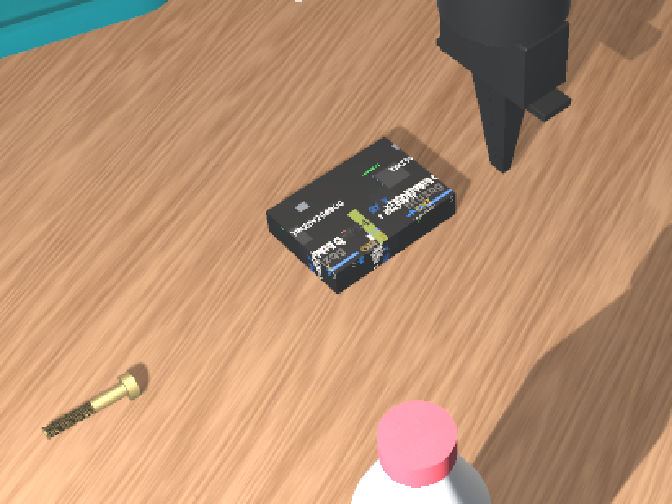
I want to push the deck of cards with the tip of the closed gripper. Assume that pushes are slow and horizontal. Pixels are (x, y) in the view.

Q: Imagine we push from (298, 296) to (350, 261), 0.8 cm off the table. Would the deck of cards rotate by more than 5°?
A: Yes.

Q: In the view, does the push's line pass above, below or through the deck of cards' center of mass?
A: Below it

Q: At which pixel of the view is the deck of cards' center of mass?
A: (361, 212)
